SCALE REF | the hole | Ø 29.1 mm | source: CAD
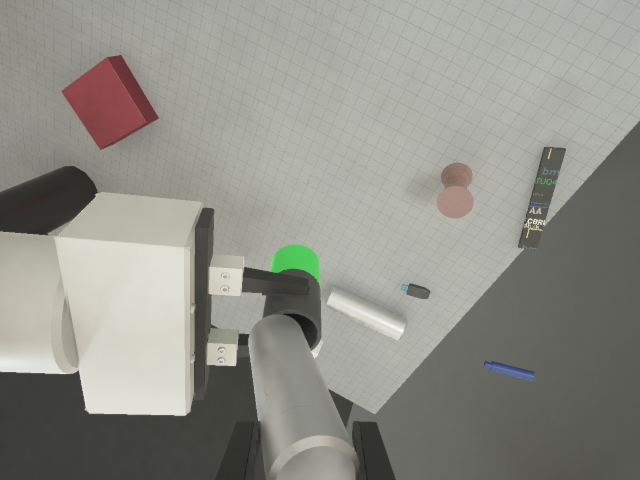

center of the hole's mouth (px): (290, 334)
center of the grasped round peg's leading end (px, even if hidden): (275, 338)
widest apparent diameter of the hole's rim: 54 px
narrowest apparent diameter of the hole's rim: 41 px
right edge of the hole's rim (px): (317, 336)
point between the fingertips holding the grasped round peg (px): (306, 427)
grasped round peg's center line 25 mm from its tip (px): (282, 361)
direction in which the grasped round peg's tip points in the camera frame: [-0.23, -0.20, 0.95]
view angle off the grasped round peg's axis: 26 deg
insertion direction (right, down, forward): [-0.02, -0.48, 0.88]
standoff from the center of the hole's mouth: 0.45 cm
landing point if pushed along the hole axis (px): (276, 332)
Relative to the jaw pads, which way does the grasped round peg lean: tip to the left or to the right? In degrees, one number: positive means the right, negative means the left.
-12
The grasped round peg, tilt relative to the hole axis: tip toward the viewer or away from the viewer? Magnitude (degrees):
18 deg away
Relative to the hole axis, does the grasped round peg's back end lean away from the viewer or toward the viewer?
toward
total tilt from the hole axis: 21 deg
